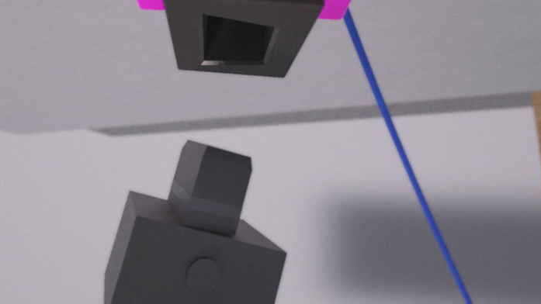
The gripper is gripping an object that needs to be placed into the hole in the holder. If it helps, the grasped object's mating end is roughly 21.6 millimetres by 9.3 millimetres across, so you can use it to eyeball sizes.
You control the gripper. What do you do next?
Swing the object's back end 11° right and 7° to the near side, pivoting on its tip. Turn it 14° counterclockwise, as seen from its back end. Shift the object 2 mm right and 5 mm to the near side. Then guide it straight in.
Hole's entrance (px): [235, 45]
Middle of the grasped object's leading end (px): [218, 147]
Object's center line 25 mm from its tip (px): [179, 287]
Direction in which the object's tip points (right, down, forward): [0.27, -0.95, 0.13]
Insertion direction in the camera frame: [0.08, -0.96, 0.27]
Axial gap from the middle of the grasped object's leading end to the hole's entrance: 18 mm
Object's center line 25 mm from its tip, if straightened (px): [206, 296]
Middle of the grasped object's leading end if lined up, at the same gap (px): [228, 144]
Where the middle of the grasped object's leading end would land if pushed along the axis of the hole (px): [225, 53]
